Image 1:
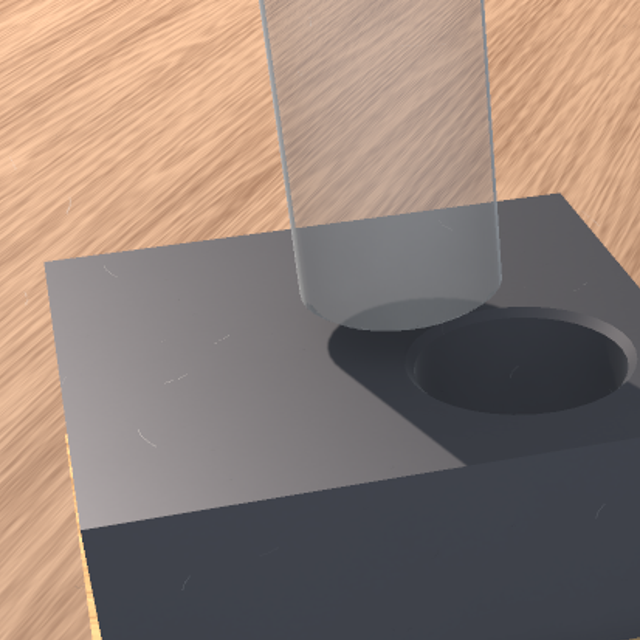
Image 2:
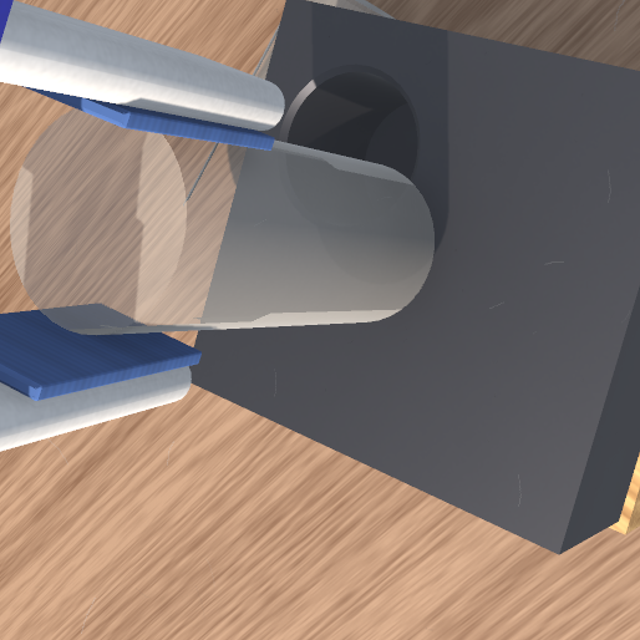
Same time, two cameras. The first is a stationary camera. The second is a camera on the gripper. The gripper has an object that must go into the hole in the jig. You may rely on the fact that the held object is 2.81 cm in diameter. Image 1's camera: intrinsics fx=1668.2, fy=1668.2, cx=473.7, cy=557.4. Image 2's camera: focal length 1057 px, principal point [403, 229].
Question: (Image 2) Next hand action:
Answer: Tilt the object's rear end 2.2 degrees away from the camera, pivoting on its leading end. Move the object 16 mm up in the image and 11 mm away from the camera. Then slide it straight in.
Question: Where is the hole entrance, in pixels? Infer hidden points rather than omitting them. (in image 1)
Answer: [520, 357]
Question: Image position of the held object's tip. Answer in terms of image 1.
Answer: [401, 289]
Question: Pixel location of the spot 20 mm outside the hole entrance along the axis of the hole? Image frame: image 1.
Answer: [518, 218]
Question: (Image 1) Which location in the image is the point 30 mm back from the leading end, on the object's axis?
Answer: [379, 76]
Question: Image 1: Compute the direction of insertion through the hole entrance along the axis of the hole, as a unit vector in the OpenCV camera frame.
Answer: [0.03, 0.83, 0.56]
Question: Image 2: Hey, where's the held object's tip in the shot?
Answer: [365, 242]
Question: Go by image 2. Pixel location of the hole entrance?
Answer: [346, 147]
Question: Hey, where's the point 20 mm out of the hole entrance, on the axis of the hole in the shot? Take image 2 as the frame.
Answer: [283, 132]
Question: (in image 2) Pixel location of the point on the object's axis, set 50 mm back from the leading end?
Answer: [184, 226]
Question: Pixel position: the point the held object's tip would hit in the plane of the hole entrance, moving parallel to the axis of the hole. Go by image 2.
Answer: [380, 244]
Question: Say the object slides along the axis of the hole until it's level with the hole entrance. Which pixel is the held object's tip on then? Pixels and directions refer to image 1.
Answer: [403, 324]
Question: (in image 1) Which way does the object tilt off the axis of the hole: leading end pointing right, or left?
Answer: Right
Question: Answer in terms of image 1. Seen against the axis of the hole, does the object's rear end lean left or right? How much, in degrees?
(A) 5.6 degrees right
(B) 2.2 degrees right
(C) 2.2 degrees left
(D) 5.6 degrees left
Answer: C
